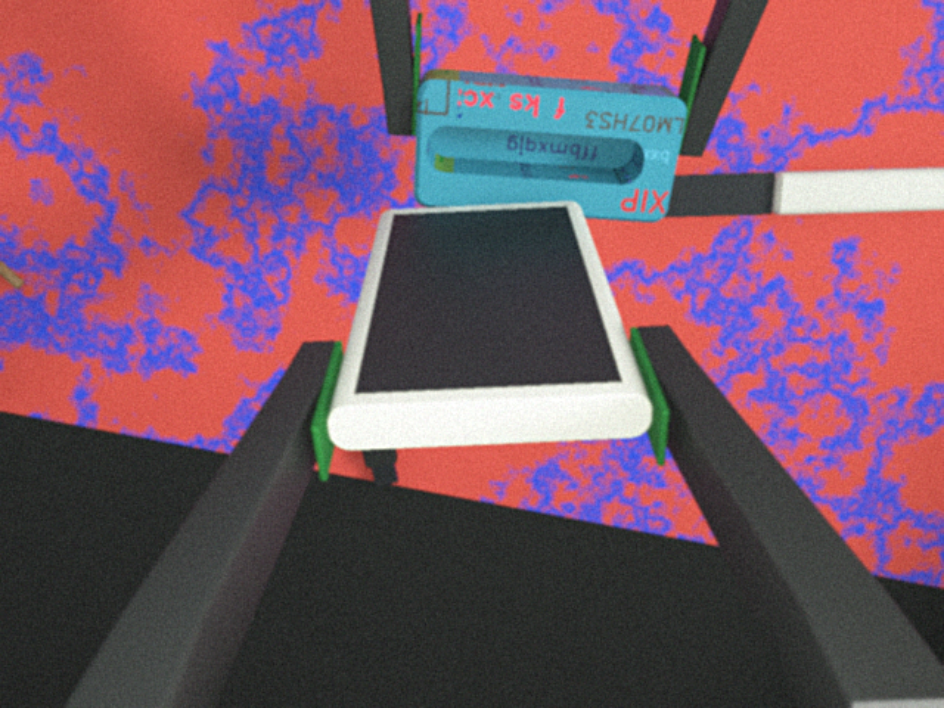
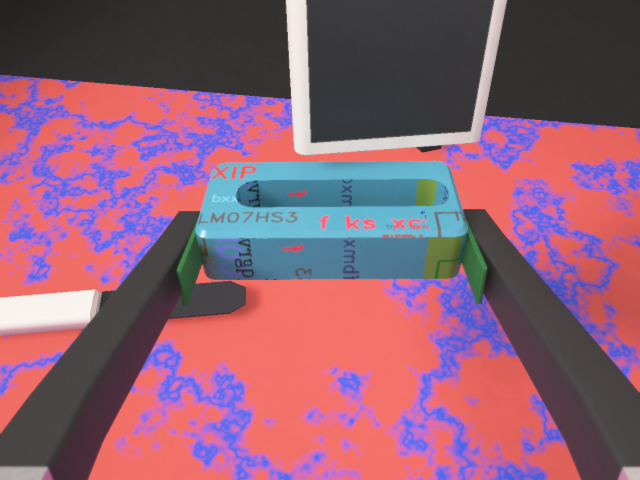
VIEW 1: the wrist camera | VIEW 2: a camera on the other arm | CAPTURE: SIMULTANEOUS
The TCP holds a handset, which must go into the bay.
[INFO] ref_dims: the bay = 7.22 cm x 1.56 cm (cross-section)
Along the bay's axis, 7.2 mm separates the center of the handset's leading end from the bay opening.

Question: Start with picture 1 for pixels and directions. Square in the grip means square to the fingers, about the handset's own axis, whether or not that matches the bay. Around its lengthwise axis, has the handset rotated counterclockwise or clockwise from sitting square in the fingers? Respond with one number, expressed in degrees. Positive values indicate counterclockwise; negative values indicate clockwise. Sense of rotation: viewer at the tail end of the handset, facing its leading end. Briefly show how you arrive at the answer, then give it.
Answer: Across its leading end, its midline runs from [380, 225] to [581, 215]
Square in the fingers, that would run from [380, 225] to [581, 215]
So it's rolled about 0°
Answer: 0

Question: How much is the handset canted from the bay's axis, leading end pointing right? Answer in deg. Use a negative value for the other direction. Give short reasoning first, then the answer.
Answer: Leading end at [480, 220]
50 mm back along its center line: [483, 283]
If it were straight, that would be at [483, 283]
The difference has a component of 0.2 px left
At about 3.55 px/mm, that's 0.2 / 3.55 = 0.1 mm
Its tail end leans asin(0.1 / 50) = 0° that way
Answer: 0

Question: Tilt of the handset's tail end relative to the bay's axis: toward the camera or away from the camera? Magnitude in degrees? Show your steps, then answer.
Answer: Leading end at [480, 220]
50 mm back along its center line: [483, 283]
If it were straight, that would be at [483, 283]
The difference has a component of 0.0 px away from the camera
At about 3.24 px/mm, that's 0.0 / 3.24 = 0.0 mm
Its tail end leans asin(0.0 / 50) = 0° that way
Answer: 0°

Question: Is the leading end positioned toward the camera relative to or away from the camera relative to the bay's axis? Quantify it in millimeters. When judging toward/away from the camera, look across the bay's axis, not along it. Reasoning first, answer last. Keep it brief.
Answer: Picture 1: leading end at [480, 220], bay at [535, 155]
Picture 2: leading end at [387, 141], bay at [342, 192]
Let g be the gap along the axis, d the offset away from picture 1's camera, and s the offset to the right in picture 1
s ≈ -21.2 mm
In picture 1 it looks 15.3 mm out along the axis: 0.29 g + 0.95 d + 0.13 s = 15.3
In picture 2 it looks 18.5 mm out along the axis: 0.81 g + 0.57 d - 0.15 s = 18.5
Solving: g = 7.1 mm, d = 16.9 mm
Answer: Away, 16.9 mm

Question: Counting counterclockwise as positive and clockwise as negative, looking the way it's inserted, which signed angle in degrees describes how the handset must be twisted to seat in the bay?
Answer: -7°
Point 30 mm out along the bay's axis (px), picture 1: [543, 184]
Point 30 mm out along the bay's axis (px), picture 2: [342, 113]
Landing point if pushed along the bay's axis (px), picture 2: [386, 158]
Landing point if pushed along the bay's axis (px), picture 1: [480, 213]
